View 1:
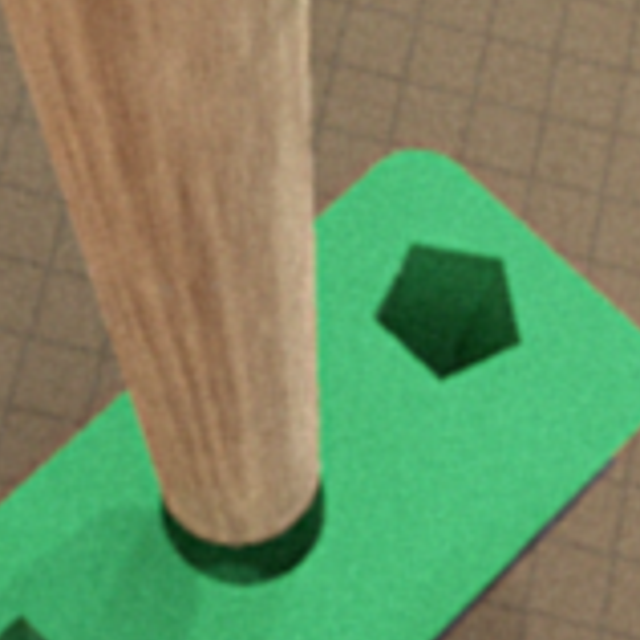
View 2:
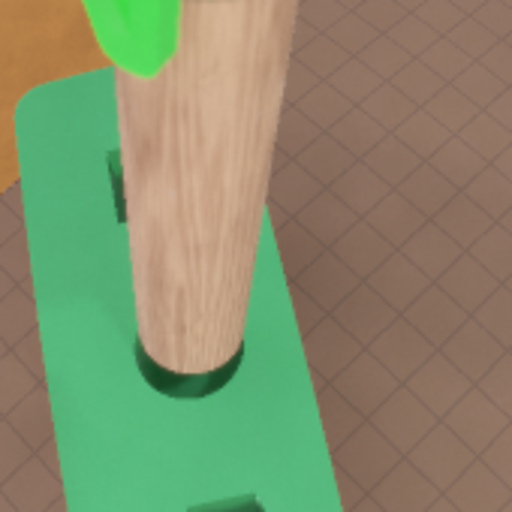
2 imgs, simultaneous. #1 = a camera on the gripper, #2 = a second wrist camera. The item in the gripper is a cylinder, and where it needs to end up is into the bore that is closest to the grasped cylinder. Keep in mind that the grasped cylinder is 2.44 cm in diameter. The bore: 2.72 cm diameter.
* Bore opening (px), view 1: [243, 504]
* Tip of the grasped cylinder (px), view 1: [238, 467]
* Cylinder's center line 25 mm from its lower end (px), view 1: [224, 390]
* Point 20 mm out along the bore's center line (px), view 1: [254, 459]
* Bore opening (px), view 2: [188, 346]
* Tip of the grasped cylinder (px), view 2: [191, 324]
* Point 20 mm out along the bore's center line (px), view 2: [177, 317]
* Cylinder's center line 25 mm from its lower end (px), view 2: [192, 271]
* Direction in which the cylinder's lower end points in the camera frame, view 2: [-0.07, 0.33, 0.94]
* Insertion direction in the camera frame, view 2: [0.06, 0.24, 0.97]
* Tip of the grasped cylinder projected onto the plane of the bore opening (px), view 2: [197, 343]
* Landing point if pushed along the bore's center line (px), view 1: [231, 496]
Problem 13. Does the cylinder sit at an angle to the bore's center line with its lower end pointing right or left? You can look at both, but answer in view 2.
Left
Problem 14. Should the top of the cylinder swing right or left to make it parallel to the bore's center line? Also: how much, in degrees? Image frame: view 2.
Left, 9°
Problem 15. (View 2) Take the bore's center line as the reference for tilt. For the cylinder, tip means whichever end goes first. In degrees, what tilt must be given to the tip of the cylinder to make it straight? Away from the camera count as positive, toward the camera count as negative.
+3°
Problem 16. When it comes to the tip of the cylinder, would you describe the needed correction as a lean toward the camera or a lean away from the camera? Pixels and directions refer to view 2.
Away
